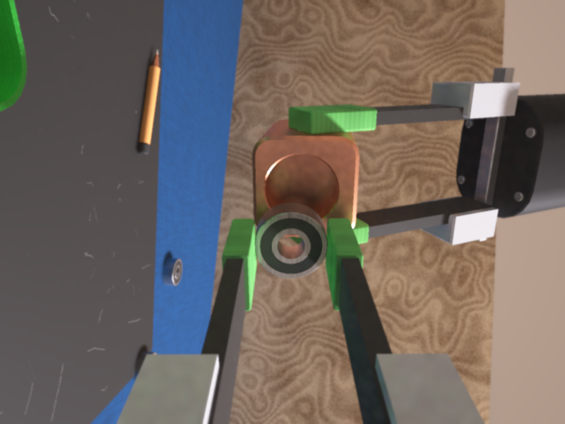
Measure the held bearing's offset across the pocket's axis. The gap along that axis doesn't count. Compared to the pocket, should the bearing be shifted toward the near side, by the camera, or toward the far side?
Toward the near side, 20 mm.
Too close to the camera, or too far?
Too far.
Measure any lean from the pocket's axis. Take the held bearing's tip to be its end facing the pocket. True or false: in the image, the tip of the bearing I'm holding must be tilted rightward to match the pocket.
True
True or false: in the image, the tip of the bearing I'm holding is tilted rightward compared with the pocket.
False
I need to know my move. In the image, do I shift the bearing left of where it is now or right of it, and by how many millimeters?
Right of it, 1 mm
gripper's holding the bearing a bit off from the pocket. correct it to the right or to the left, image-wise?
to the right
